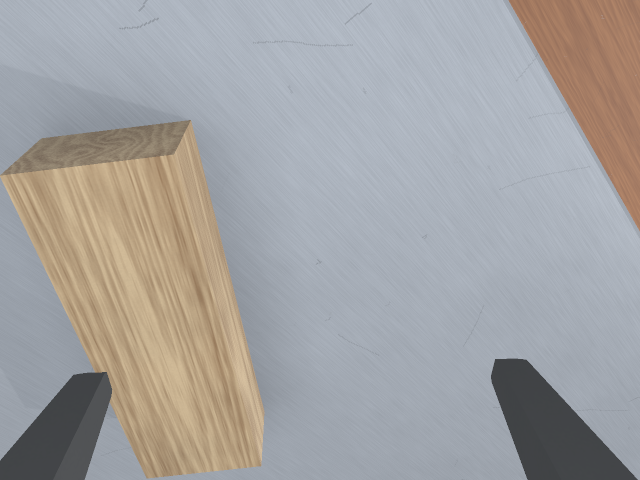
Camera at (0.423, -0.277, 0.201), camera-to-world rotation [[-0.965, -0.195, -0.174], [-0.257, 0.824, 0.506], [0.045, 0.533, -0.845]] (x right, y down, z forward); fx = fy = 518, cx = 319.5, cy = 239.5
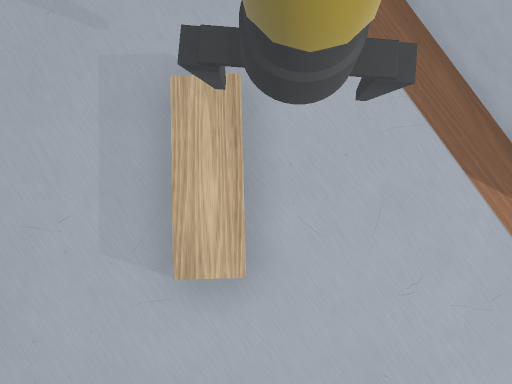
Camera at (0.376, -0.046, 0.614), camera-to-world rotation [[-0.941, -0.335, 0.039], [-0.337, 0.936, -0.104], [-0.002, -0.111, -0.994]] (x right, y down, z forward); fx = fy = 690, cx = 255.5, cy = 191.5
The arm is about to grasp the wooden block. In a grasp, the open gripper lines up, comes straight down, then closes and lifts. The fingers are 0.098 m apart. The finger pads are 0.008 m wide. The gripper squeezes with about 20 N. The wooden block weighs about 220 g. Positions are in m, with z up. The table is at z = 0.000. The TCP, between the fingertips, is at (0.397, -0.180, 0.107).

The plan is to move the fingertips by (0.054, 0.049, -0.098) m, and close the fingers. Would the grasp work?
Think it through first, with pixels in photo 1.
Open fingertips: (43, 269) and (266, 263)
Their height above the table: 0.009 m
Way in: clear.
The fingers overlap it by 0.026 m from their tips.
Width at the pads: 0.061 m
Once gripped, the pads press on it about 5° from head-on.
Weight: about 220 g
Center of mass: (165, 323), 0.026 m horizontally from the middle of where it's gripped
The pads can hold that.
Answer: Yes
